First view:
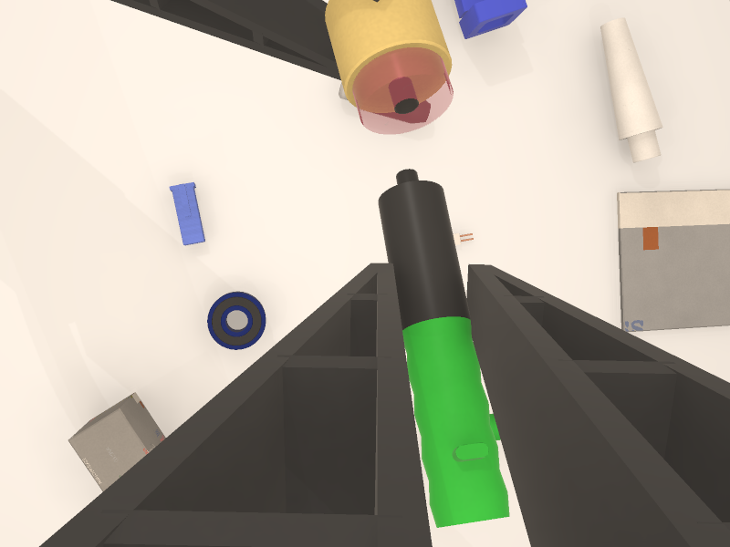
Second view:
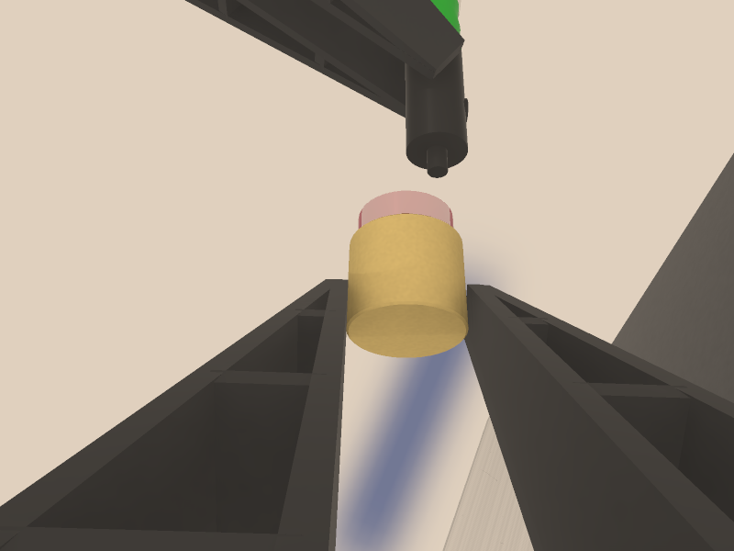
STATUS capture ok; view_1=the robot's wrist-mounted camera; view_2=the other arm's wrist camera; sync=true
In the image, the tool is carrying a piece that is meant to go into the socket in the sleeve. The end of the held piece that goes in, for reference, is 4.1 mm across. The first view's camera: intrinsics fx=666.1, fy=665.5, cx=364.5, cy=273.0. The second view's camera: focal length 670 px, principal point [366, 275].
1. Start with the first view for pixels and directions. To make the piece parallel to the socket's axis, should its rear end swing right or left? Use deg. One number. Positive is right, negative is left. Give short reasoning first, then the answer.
Leading end at [406, 174]
50 mm back along its center line: [457, 442]
If it were straight, that would be at [483, 437]
The difference has a component of 25.8 px left
At about 6.2 px/mm, that's 25.8 / 6.2 = 4.2 mm
Its rear end leans asin(4.2 / 50) = 5° that way, so its leading end points right
Final answer: +5
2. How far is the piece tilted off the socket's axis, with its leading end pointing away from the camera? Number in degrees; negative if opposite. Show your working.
Leading end at [406, 174]
50 mm back along its center line: [457, 442]
If it were straight, that would be at [483, 437]
The difference has a component of 0.9 px towards the camera
At about 0.56 px/mm, that's 0.9 / 0.56 = 1.6 mm
Its rear end leans asin(1.6 / 50) = 2° that way, so its leading end points away from the camera
Final answer: +2
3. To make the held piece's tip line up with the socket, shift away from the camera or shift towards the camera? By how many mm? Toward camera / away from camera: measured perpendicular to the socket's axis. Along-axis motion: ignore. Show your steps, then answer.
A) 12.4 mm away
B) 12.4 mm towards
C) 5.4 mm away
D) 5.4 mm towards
The first view: leading end at [406, 174], socket at [406, 106]
The second view: leading end at [437, 172], socket at [405, 220]
Let g be the gap along the axis, d the offset away from the first view's camera, and s the offset to the right in the first view
s ≈ -3.7 mm
In the first view it looks 11.9 mm out along the axis: 0.84 g + 0.54 d + 0.01 s = 11.9
In the second view it looks 6.4 mm across the axis (right is positive): 0.93 d - 0.38 s = 6.4
Solving: g = 10.8 mm, d = 5.4 mm
Final answer: D
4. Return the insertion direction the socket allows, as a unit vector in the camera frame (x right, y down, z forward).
[-0.23, -0.91, 0.35]
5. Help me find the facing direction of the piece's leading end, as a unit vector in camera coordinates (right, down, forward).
[-0.14, -0.92, 0.37]
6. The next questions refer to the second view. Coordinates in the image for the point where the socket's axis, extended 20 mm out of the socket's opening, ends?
[404, 142]
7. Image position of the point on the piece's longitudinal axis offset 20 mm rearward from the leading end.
[434, 93]
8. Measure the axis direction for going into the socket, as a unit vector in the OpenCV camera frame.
[-0.02, 0.85, -0.53]
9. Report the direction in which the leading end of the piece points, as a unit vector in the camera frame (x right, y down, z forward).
[-0.02, 0.89, -0.45]
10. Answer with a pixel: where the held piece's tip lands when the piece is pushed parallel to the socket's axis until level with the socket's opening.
[439, 215]
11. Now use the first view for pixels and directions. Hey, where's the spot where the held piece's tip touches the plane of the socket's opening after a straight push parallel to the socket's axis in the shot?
[392, 127]
